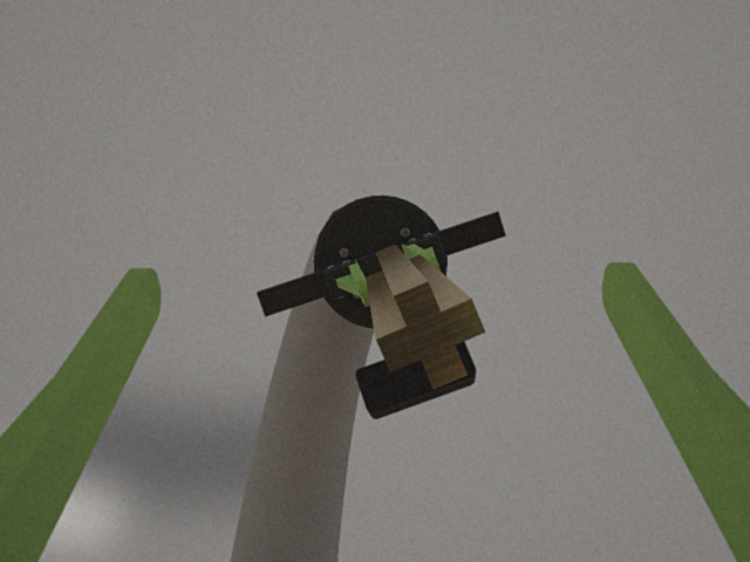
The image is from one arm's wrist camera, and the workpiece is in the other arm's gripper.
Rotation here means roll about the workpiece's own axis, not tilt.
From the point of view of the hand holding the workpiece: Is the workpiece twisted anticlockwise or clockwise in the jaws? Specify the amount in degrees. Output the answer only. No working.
clockwise, 5 degrees
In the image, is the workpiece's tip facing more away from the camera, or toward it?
toward
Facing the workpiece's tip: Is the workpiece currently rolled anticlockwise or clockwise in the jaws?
anticlockwise
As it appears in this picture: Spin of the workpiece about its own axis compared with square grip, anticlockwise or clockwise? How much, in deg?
anticlockwise, 5 degrees
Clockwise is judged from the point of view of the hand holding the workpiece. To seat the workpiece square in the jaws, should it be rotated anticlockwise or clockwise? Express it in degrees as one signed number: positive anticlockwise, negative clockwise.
5
